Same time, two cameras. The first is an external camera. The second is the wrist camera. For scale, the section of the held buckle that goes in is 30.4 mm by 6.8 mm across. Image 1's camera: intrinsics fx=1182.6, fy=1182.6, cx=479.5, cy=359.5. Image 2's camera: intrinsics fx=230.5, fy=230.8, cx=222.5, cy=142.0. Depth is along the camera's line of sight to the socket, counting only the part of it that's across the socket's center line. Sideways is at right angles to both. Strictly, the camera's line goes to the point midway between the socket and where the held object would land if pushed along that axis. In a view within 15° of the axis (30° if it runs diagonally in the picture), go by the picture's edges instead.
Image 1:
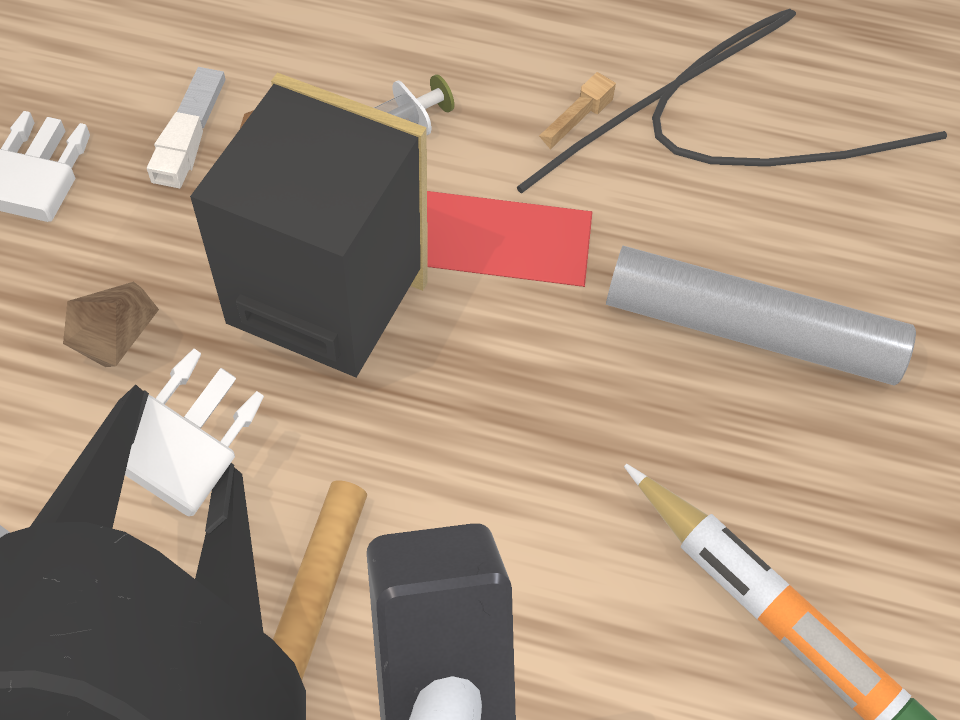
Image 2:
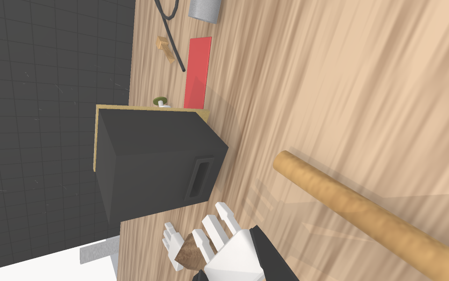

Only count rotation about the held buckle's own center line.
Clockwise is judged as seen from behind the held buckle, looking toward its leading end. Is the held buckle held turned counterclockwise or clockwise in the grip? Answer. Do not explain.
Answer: Counterclockwise
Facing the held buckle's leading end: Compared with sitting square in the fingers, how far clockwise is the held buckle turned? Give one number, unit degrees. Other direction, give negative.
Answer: 18
